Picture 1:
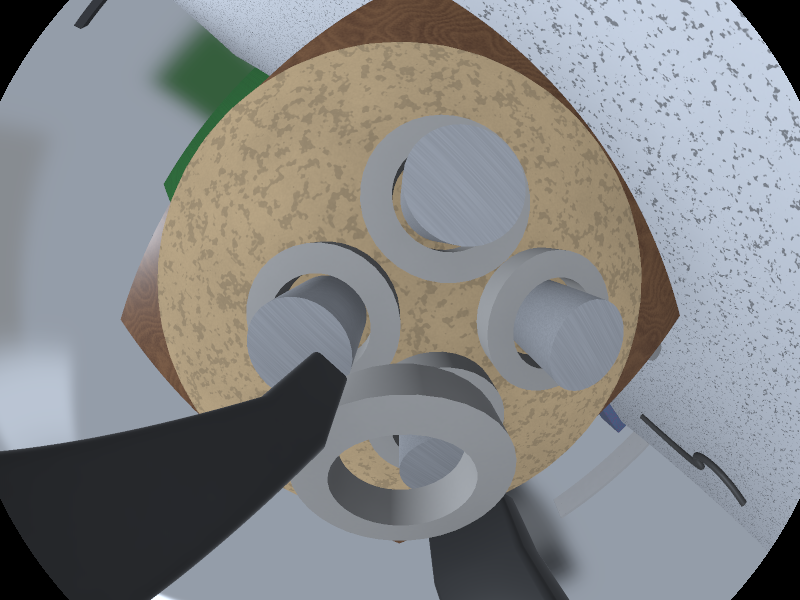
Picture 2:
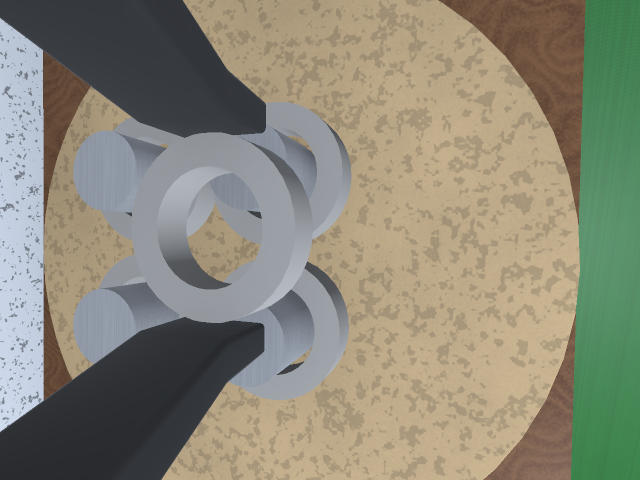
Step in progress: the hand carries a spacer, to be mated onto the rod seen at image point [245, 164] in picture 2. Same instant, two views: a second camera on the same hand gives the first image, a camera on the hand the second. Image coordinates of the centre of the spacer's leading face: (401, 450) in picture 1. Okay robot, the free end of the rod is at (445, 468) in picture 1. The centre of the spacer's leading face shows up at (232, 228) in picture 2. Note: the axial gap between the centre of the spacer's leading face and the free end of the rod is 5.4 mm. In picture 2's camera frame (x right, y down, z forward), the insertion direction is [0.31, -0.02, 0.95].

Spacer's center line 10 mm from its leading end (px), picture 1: (402, 482)
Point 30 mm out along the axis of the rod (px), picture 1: (463, 564)
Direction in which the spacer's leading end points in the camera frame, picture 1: [-0.02, -0.21, 0.98]
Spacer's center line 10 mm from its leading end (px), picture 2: (211, 228)
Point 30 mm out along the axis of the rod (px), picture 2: (176, 141)
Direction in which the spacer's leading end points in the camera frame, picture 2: [0.32, -0.03, 0.95]
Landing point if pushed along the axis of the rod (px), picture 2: (242, 229)
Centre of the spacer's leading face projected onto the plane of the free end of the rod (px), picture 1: (401, 435)
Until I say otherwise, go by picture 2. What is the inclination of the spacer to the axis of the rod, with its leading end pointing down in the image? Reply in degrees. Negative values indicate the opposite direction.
-1
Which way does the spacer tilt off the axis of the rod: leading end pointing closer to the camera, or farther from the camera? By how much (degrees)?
1° closer
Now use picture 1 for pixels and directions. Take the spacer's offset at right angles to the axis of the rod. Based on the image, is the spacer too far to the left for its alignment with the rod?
Yes
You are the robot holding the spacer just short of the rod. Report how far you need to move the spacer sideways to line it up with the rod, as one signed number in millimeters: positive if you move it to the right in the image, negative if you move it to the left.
+10.3 mm
